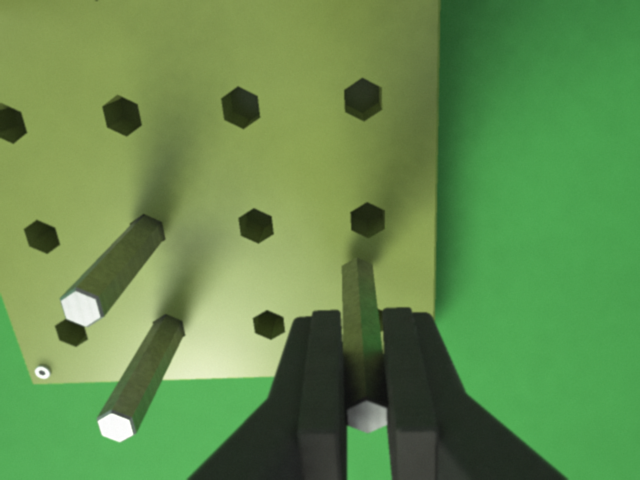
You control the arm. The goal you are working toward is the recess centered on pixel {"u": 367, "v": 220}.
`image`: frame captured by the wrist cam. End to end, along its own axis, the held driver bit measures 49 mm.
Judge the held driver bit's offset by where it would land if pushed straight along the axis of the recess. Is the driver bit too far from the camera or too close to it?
Too far from the camera, by 13 mm.
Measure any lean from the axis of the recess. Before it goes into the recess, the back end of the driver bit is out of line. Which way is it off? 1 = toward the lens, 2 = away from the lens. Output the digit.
2
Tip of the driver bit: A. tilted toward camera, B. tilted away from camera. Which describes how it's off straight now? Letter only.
A
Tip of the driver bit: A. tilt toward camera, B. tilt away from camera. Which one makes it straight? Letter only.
B
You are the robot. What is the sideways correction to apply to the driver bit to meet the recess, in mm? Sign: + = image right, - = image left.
+4 mm
